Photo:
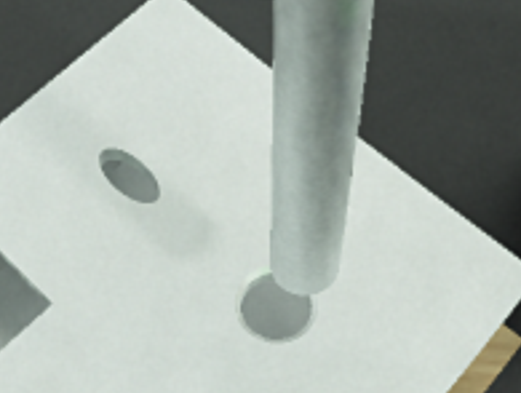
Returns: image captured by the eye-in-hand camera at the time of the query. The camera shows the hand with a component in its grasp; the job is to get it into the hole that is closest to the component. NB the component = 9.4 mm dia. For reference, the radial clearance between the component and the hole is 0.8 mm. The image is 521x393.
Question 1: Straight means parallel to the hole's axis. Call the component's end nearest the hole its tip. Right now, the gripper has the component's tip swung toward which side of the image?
Right
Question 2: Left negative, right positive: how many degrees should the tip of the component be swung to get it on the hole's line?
-4°
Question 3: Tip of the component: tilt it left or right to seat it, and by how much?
Left by 4°
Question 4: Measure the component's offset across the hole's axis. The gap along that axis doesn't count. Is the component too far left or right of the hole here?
right
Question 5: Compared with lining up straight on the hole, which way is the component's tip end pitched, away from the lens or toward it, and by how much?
Toward the lens, 7°
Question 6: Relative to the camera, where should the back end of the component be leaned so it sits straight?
Toward the camera
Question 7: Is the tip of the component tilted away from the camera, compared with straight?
No
